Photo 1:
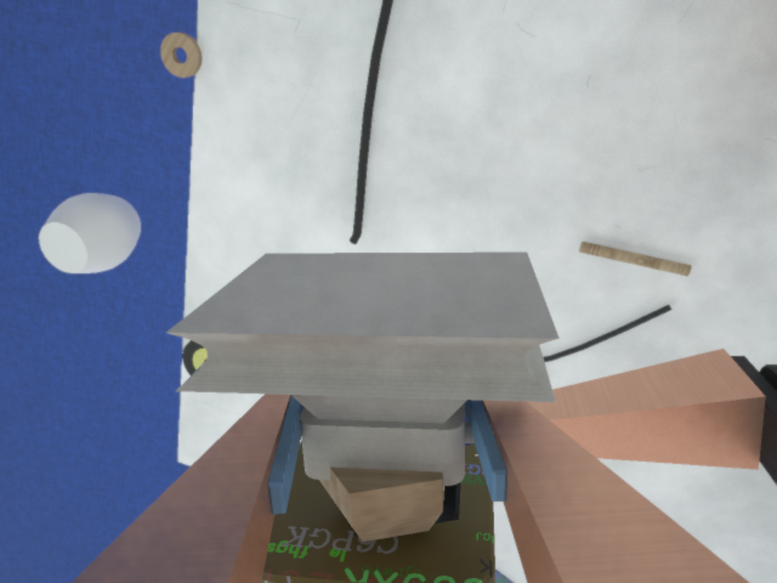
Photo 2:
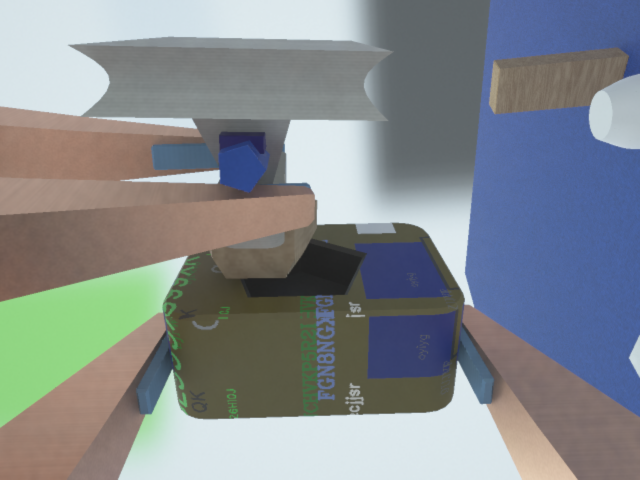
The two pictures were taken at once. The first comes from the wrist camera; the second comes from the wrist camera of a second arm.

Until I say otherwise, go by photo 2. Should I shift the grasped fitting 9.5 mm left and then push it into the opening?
Not yet. That move goes the wrong way. Move the grasped fitting 9.5 mm right. Then slide it straight in.
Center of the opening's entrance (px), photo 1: (395, 481)
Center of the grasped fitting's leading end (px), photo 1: (387, 505)
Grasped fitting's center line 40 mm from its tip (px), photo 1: (379, 327)
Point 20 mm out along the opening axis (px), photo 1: (391, 403)
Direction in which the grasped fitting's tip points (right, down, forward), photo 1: [0.04, 0.95, 0.30]
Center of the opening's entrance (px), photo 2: (298, 265)
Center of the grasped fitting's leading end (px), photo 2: (258, 259)
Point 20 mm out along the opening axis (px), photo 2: (296, 184)
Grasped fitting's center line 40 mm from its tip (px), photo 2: (252, 85)
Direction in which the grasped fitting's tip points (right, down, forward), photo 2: [-0.02, 0.92, 0.39]
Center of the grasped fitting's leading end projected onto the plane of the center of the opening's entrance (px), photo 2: (259, 265)
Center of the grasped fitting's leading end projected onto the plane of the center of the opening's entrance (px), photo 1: (388, 511)
